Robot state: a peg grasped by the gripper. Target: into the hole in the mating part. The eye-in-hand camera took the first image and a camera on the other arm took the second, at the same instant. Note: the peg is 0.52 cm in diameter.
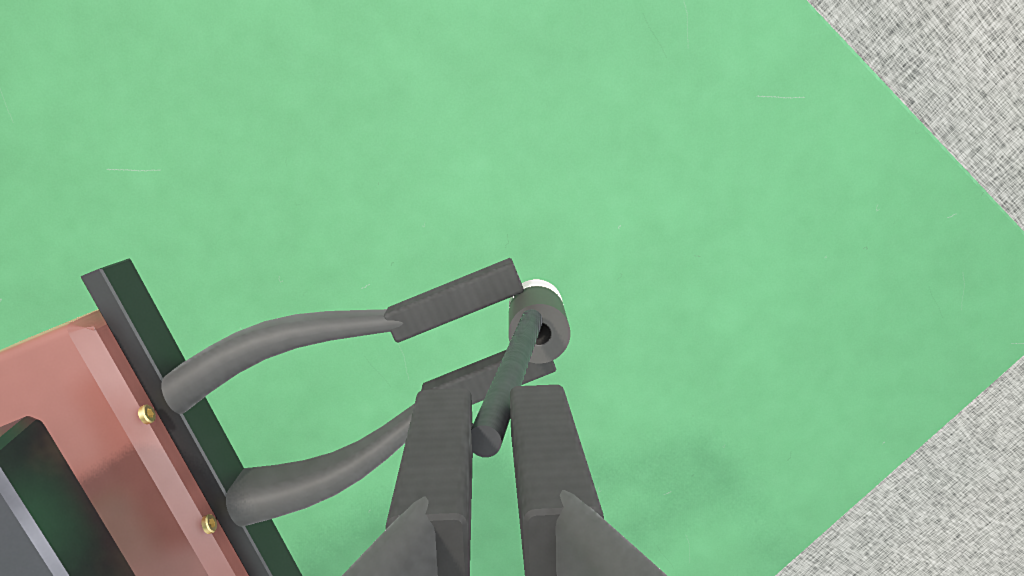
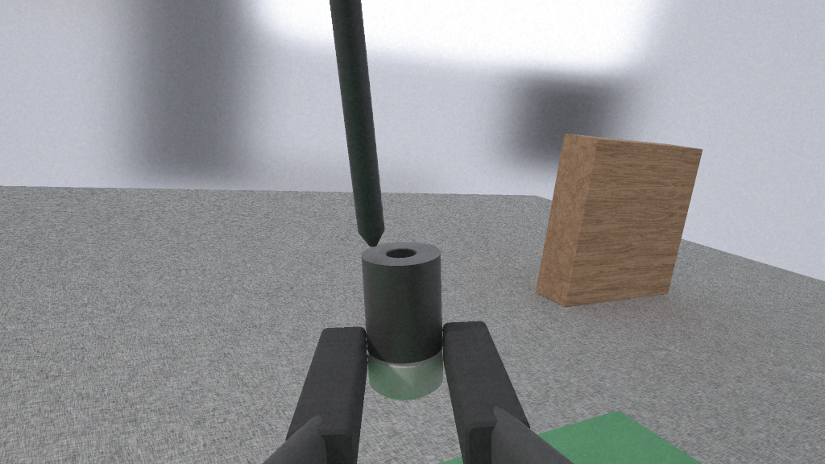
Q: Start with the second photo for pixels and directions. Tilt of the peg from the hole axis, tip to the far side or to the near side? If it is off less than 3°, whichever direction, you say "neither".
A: Far side

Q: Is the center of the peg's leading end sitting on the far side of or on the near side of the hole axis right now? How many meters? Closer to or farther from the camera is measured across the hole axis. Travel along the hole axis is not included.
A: 0.0005 m to the far side

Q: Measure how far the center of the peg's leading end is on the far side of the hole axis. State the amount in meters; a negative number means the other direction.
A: +0.0005

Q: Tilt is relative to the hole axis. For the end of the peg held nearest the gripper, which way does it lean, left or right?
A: left
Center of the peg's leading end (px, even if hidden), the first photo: [533, 316]
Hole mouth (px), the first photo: [539, 334]
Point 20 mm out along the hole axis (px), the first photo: [543, 361]
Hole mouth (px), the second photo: [401, 253]
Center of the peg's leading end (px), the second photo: [373, 245]
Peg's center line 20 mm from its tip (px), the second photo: [361, 143]
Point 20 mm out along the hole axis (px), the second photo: [396, 149]
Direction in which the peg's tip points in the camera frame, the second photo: [0.08, 0.92, 0.39]
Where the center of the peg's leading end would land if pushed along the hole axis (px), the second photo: [373, 253]
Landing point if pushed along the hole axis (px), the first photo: [533, 314]
